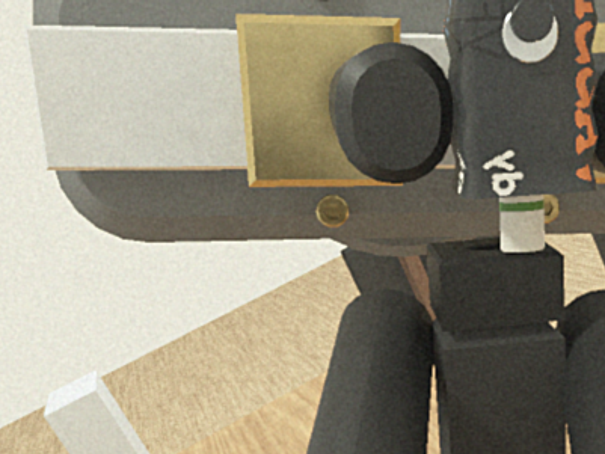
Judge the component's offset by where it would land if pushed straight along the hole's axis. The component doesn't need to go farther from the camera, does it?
Yes, it does.
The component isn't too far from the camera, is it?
No, it isn't.
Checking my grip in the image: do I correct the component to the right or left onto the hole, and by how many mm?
Left, 3 mm
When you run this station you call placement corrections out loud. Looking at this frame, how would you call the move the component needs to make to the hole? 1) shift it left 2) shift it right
1
